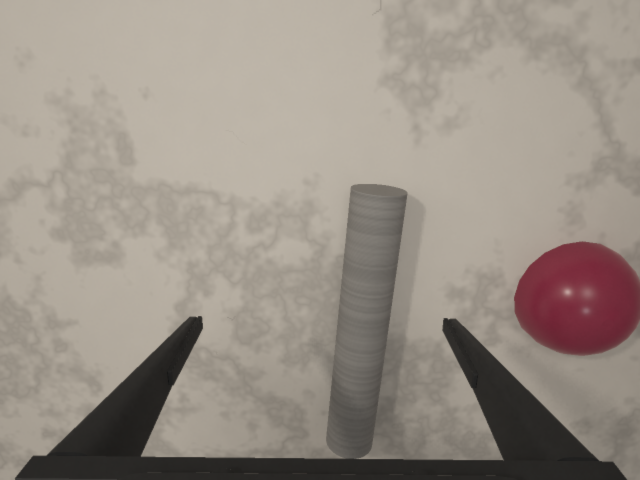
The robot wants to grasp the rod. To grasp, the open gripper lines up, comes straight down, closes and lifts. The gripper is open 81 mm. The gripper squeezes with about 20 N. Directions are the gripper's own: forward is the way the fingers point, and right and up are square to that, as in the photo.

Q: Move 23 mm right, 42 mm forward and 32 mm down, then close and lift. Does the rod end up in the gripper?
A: No

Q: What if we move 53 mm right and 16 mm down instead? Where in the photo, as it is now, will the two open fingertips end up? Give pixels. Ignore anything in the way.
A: (357, 365) and (590, 367)

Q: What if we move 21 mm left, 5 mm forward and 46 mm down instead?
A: (162, 423) and (374, 425)

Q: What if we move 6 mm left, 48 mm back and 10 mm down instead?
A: (127, 456) and (464, 460)

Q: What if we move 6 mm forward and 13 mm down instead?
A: (210, 345) and (434, 347)

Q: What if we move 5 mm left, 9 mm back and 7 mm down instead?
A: (182, 352) and (432, 355)

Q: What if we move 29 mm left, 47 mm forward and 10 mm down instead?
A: (167, 289) and (348, 291)

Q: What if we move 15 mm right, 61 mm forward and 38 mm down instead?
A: (271, 330) and (435, 332)

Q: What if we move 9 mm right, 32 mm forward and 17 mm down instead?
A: (247, 321) and (440, 322)
